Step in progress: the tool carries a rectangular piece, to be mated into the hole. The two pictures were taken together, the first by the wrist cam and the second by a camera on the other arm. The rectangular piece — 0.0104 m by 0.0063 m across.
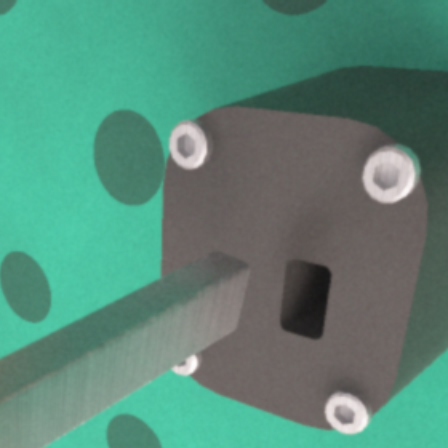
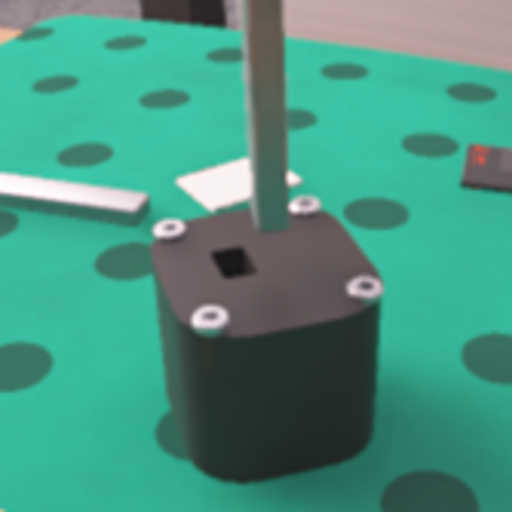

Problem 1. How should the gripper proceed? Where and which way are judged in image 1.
Twist the rectangular piece 9° counterclockwise, as seen from its back end. Move the rectangular piece 6.9 mm down in the image and 3.2 mm closer to the camera. Then slide it straight in.
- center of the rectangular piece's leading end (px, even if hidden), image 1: [227, 289]
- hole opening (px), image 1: [304, 299]
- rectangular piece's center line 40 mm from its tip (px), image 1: [22, 404]
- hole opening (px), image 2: [233, 262]
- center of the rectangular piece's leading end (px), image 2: [270, 220]
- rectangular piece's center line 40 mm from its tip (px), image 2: [262, 19]
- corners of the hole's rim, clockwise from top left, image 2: [208, 251], [242, 245], [258, 273], [223, 280]
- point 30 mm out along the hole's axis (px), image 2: [225, 122]
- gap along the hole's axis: 9.8 mm
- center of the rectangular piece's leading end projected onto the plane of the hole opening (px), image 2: [271, 264]
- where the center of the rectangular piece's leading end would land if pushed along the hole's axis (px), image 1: [264, 268]
